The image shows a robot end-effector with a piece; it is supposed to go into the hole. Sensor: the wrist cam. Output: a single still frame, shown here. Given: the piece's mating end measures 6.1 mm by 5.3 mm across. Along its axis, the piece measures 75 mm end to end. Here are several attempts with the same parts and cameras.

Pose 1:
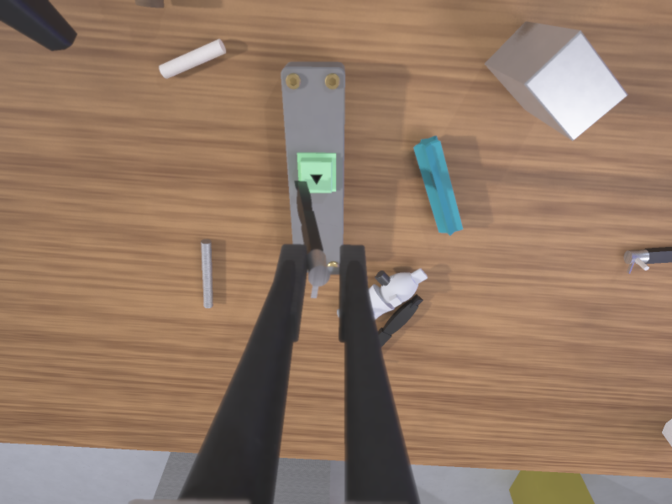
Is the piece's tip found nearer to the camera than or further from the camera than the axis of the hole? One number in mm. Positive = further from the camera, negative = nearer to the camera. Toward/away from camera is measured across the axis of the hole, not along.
4
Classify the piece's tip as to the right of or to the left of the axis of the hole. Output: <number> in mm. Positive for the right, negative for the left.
-7
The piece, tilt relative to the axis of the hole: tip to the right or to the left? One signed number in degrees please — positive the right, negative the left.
-10
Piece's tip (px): x=300, y=184

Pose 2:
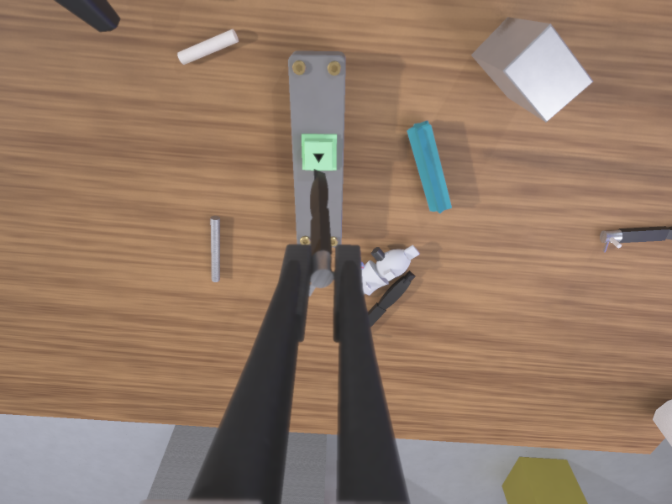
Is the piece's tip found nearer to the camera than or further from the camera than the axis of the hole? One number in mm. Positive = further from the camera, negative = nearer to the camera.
-1
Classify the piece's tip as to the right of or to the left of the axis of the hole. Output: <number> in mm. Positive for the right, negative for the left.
1
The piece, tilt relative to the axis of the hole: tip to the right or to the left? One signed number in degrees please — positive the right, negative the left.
-5
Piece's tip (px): x=318, y=173

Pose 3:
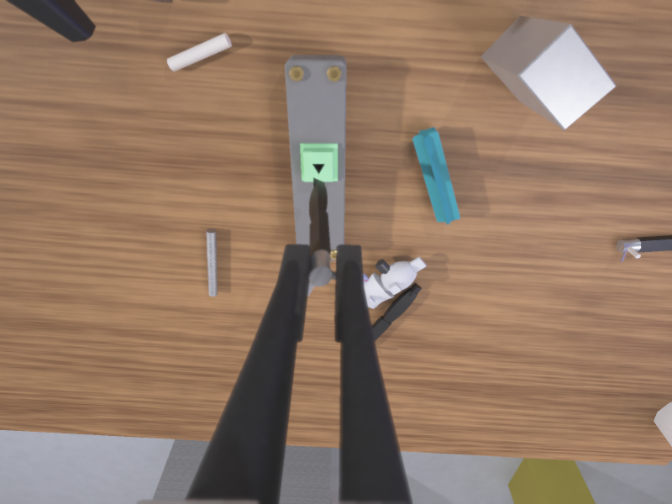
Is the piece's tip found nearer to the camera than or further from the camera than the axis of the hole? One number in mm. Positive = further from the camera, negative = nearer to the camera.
3
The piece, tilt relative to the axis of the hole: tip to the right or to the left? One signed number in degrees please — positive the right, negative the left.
-4
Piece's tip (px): x=317, y=182

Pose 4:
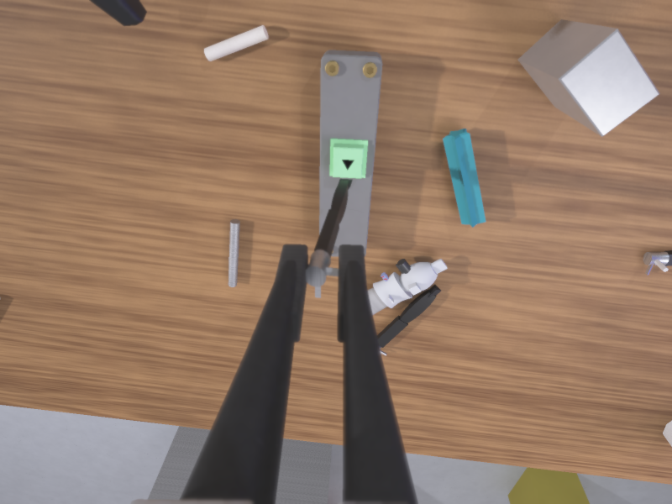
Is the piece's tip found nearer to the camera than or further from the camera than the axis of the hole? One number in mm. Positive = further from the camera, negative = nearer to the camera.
5
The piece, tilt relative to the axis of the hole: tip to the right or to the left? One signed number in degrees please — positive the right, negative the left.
5
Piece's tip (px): x=346, y=182

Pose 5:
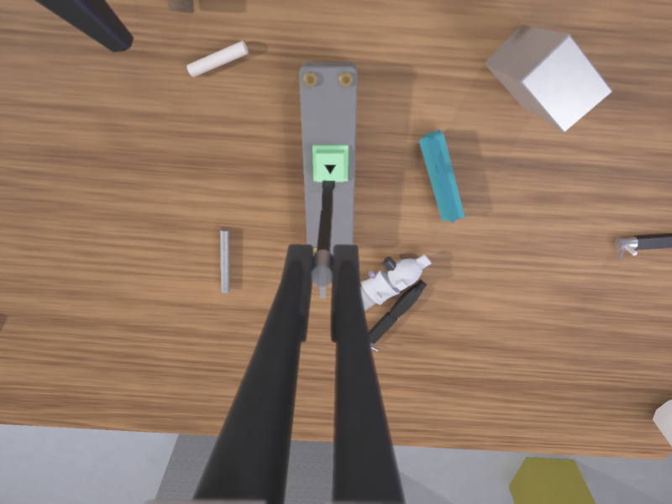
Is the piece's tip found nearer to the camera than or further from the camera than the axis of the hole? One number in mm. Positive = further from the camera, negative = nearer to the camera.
0
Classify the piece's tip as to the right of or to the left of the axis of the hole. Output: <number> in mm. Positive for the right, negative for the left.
0
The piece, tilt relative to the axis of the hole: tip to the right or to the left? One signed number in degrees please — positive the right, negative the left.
0
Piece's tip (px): x=329, y=183

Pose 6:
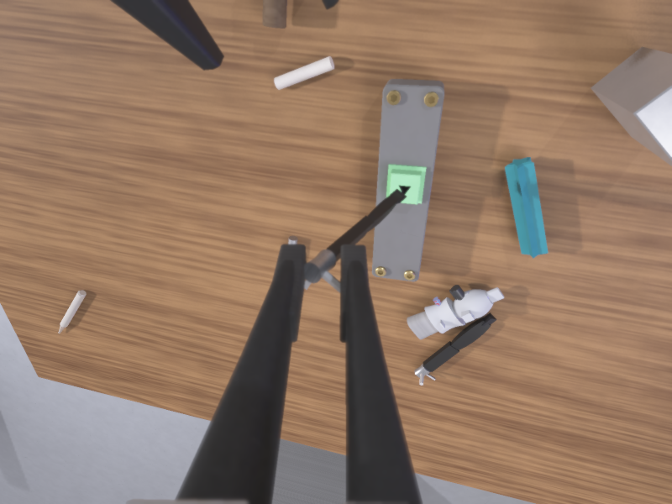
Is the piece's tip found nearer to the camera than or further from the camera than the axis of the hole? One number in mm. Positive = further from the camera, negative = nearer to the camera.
-4
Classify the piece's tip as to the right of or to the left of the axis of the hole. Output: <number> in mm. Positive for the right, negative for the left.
-1
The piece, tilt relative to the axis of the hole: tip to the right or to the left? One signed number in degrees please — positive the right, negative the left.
18
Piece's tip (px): x=400, y=195
